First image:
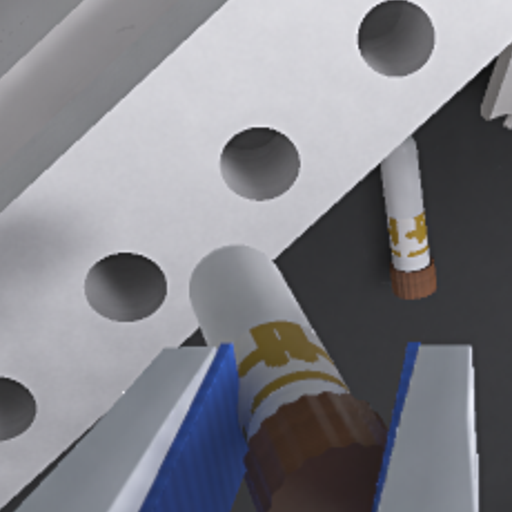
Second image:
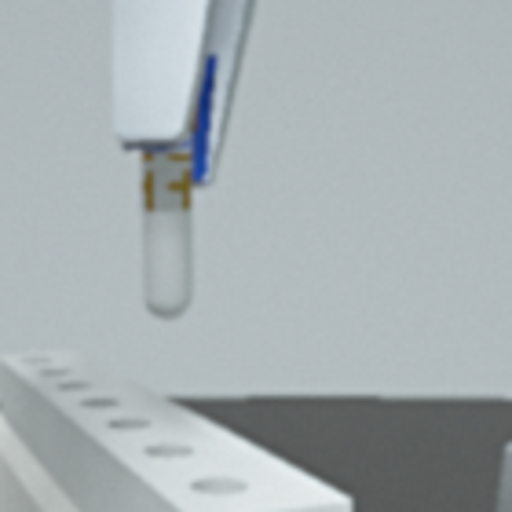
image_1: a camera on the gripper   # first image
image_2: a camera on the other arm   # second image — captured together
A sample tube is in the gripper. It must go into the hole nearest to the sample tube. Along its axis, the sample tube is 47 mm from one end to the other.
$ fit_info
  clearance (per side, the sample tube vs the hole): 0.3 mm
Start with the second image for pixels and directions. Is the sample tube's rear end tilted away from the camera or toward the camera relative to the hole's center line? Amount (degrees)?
Toward, 7°
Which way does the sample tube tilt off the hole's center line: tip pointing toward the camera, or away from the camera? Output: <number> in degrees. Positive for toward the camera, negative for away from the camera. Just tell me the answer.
-7
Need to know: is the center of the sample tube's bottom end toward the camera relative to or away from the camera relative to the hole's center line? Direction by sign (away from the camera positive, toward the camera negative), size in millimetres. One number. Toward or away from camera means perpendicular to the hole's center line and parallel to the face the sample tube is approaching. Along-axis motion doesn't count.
+7
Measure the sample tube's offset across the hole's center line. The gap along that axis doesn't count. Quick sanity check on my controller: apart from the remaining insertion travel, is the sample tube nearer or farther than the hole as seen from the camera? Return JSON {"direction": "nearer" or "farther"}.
{"direction": "farther"}
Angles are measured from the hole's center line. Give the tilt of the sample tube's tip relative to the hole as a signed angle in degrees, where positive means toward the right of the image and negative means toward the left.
+2°
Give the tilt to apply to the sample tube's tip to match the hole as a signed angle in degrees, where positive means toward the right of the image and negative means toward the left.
-2°
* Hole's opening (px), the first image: [260, 164]
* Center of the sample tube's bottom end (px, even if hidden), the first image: [227, 271]
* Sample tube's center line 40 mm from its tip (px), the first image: [320, 462]
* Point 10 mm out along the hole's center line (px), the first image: [268, 191]
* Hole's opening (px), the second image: [168, 451]
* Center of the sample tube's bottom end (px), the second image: [168, 318]
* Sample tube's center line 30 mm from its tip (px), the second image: [166, 174]
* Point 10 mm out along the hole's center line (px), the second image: [169, 403]
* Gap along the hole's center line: 27 mm
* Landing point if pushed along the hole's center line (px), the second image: [167, 442]
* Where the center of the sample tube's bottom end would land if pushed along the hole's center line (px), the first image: [212, 186]
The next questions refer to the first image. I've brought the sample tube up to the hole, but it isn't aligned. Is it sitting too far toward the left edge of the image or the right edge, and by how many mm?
The left edge, 7 mm
